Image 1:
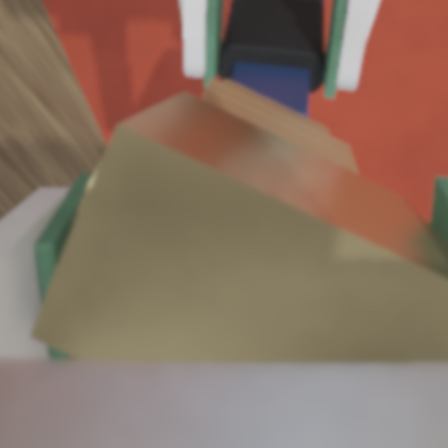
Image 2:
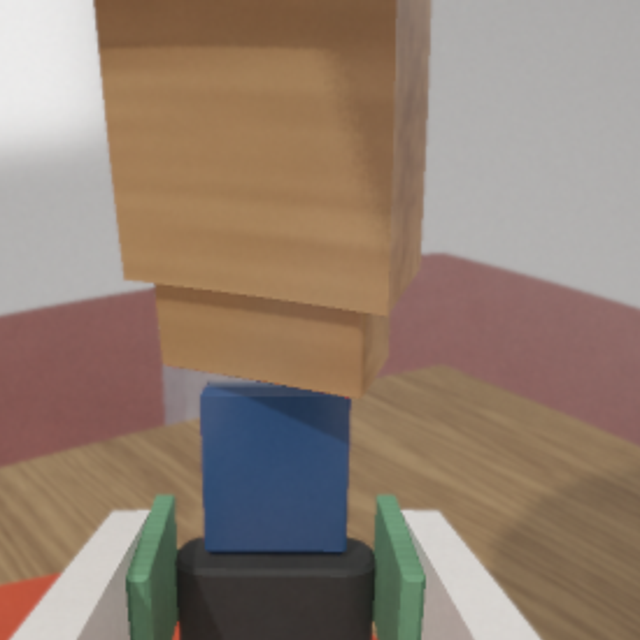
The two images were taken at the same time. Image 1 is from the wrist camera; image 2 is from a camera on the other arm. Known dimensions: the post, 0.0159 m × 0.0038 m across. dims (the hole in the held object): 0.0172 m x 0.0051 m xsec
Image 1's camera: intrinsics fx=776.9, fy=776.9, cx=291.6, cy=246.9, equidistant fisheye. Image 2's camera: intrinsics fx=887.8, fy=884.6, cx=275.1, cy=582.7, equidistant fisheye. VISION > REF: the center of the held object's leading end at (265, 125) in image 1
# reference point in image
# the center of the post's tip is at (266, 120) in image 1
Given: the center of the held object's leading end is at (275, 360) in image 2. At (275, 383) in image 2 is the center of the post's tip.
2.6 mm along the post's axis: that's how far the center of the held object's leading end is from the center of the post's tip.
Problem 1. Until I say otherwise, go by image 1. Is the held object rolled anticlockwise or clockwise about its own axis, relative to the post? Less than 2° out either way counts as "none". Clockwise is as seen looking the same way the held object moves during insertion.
clockwise

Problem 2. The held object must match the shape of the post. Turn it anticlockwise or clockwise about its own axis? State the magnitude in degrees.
anticlockwise, 21.1°

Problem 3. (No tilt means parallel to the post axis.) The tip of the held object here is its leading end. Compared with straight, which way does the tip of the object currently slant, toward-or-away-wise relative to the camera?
Away from the camera

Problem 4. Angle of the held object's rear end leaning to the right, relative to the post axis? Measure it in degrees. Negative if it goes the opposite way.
1.3

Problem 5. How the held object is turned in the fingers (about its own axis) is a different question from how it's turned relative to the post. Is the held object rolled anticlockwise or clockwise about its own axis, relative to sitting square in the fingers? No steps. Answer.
clockwise

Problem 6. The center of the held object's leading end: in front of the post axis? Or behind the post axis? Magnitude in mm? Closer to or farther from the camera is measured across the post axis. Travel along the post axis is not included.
0 mm
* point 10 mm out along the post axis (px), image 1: (263, 150)
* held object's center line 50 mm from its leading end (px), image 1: (265, 230)
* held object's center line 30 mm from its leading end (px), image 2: (265, 77)
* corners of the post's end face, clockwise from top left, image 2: (207, 381), (344, 381), (345, 386), (205, 386)
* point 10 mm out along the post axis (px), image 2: (275, 290)
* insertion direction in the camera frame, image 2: [0.00, 0.90, 0.43]
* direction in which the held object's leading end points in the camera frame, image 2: [0.03, 0.73, 0.69]
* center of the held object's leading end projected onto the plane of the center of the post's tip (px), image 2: (275, 384)
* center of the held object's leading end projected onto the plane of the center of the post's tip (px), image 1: (266, 118)

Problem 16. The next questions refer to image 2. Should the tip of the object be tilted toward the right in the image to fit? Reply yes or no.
no

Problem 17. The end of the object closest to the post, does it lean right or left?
It leans right.

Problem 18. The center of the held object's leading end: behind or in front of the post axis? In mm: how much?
0 mm
